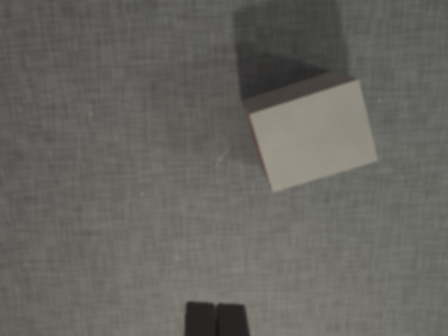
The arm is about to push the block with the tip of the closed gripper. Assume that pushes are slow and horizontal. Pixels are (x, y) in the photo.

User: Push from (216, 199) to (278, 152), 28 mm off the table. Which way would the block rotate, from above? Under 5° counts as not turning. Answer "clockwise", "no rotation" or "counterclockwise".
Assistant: no rotation
